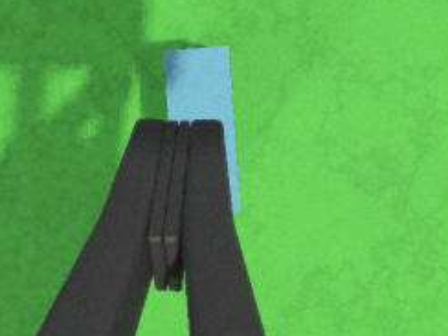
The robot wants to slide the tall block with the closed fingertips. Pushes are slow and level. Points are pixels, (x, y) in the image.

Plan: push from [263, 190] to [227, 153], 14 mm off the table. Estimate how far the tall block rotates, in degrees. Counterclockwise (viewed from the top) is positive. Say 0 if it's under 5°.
-10
